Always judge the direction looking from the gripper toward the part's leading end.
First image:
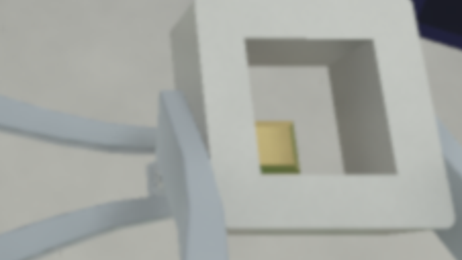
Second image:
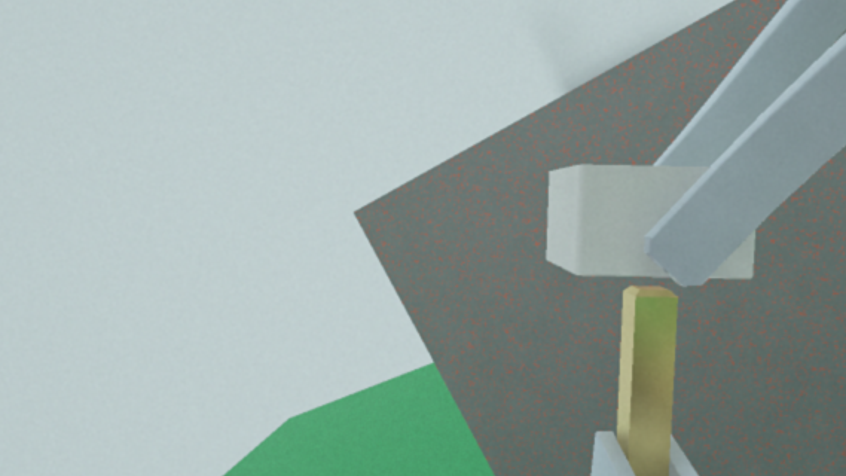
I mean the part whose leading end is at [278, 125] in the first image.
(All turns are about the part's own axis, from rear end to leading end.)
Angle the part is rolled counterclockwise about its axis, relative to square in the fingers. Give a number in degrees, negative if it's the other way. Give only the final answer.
0.0
